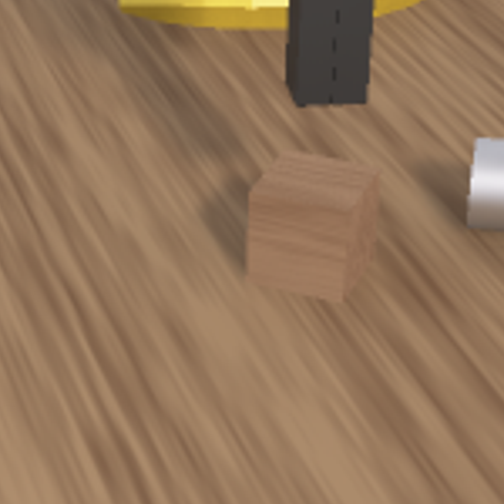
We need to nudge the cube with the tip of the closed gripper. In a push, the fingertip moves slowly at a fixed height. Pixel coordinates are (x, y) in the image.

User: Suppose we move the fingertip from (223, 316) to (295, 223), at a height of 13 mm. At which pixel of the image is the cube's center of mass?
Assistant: (313, 224)

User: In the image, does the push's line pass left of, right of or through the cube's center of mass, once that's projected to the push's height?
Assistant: Left of it

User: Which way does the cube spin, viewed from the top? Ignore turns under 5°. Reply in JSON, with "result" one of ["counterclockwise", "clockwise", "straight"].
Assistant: {"result": "clockwise"}
